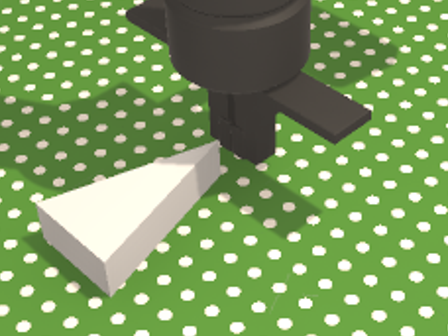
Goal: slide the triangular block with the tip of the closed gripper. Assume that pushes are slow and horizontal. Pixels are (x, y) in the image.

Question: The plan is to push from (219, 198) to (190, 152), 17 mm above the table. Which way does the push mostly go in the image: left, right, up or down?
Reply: up

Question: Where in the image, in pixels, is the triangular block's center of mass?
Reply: (124, 217)

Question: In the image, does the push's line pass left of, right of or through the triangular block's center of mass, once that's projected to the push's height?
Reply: Right of it

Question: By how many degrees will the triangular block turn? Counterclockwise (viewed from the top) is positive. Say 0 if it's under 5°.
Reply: 27
